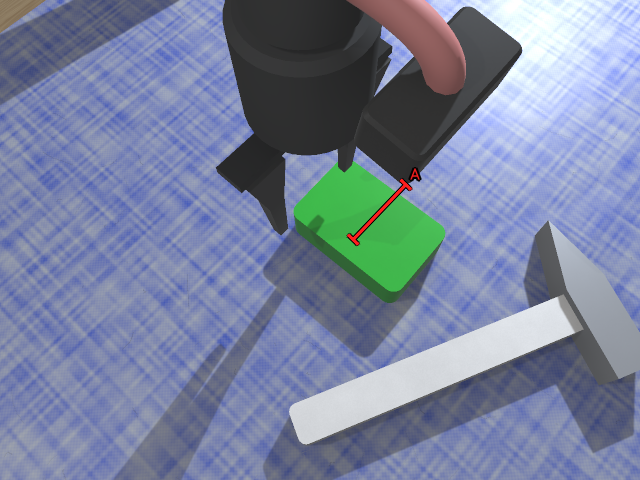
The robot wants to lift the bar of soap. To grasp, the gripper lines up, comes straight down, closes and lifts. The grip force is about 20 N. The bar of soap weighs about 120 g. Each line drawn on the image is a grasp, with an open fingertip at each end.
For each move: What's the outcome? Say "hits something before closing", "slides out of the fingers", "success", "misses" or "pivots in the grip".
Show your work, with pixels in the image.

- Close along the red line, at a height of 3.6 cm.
Open fingertips: (353, 239) and (405, 184)
Way in: clear.
Between the pads: nothing. They close 0.9 cm short of it.
Answer: misses
